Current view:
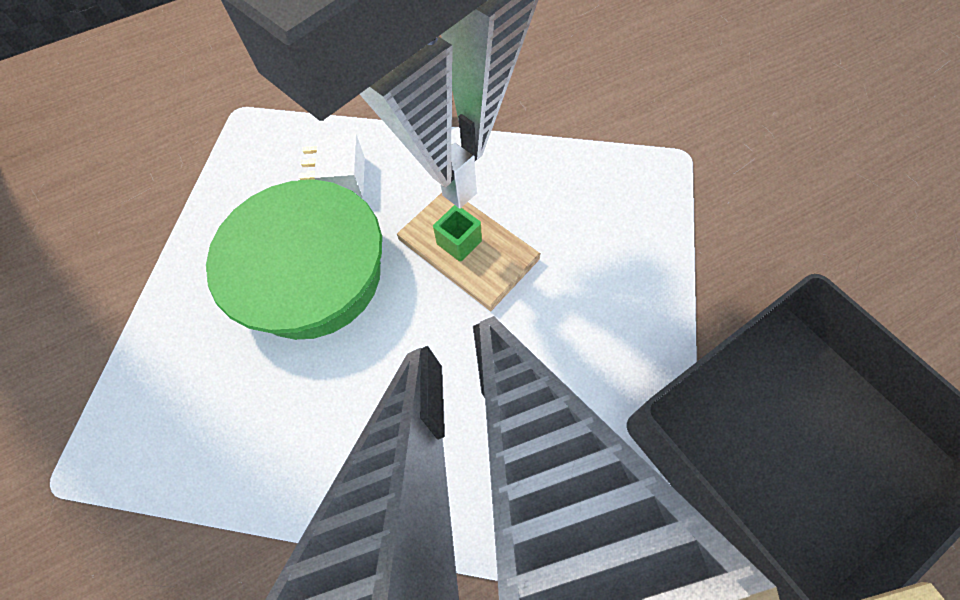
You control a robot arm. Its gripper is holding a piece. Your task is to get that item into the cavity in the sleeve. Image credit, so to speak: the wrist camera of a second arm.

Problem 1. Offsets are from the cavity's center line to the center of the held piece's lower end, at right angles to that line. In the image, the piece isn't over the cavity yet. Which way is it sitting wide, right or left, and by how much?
Right, 4 mm

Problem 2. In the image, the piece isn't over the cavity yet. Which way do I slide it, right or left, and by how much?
Left, 4 mm

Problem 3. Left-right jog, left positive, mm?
4 mm

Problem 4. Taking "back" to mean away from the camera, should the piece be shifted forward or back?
forward

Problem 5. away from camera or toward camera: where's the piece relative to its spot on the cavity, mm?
away from camera, 1 mm

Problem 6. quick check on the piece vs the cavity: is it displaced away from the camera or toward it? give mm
away from the camera, 1 mm
